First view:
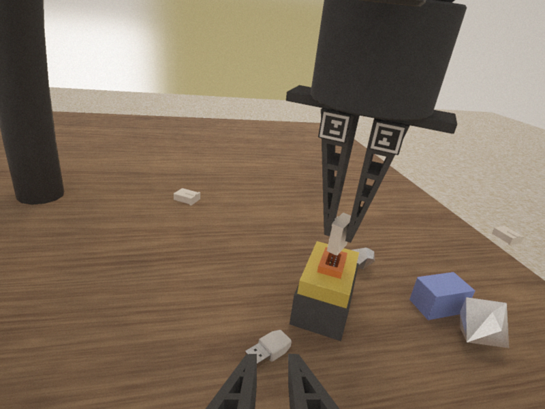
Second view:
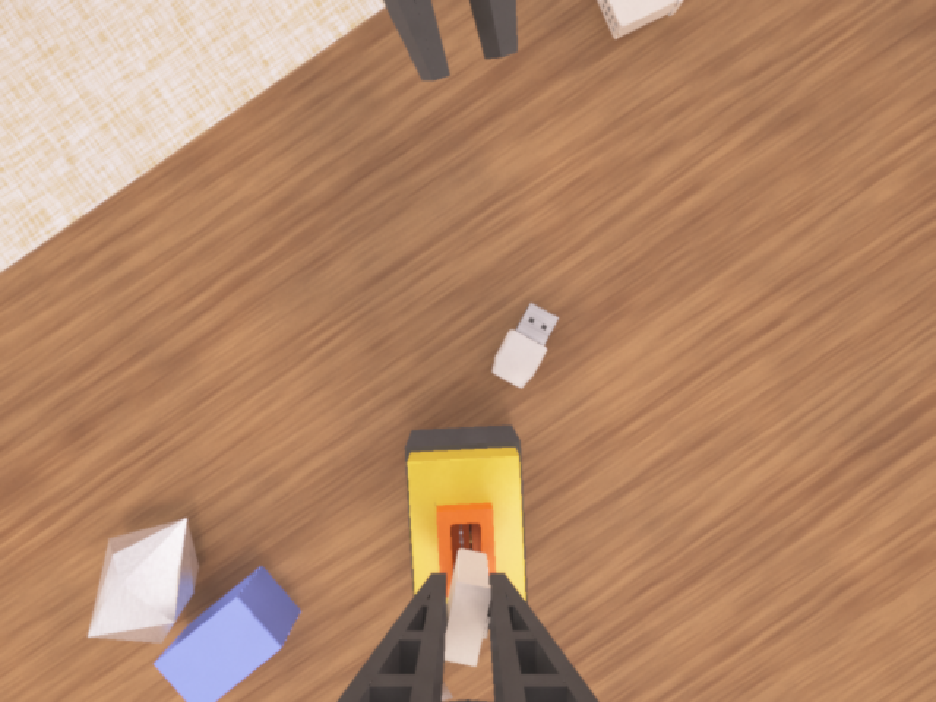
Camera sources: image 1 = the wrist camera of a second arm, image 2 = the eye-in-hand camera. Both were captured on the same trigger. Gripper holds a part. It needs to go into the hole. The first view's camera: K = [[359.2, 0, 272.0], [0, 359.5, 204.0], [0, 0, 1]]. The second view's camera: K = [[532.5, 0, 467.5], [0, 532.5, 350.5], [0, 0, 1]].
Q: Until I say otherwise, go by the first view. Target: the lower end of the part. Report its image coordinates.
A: (336, 247)
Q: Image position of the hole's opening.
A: (333, 259)
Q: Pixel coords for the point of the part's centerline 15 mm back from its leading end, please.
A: (340, 231)
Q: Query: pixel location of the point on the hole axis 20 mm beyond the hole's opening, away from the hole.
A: (338, 236)
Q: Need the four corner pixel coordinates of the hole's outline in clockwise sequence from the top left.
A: (329, 251), (341, 254), (337, 267), (324, 264)
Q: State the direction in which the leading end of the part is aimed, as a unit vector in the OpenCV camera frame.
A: [-0.10, 0.86, 0.50]
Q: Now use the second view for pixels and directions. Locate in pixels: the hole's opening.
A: (466, 553)
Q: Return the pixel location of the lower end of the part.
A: (466, 581)
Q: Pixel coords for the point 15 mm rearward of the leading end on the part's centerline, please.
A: (466, 605)
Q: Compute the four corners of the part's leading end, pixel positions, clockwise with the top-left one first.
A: (458, 547), (487, 553), (474, 614), (445, 608)
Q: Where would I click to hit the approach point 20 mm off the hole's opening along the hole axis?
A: (468, 586)
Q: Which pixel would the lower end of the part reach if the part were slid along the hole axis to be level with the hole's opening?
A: (466, 569)
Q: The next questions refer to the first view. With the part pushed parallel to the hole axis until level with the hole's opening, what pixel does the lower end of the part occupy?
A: (335, 255)
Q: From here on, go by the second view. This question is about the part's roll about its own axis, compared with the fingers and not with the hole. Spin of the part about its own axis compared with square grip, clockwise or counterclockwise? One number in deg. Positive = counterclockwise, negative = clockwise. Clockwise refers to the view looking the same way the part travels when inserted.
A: -12
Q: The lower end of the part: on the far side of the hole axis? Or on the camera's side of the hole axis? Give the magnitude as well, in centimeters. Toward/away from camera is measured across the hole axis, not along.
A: 0.50 cm to the far side
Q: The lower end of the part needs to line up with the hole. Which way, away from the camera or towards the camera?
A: Towards
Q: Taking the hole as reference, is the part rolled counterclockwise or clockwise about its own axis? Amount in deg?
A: 15° clockwise
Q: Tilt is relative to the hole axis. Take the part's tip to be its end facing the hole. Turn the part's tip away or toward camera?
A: toward
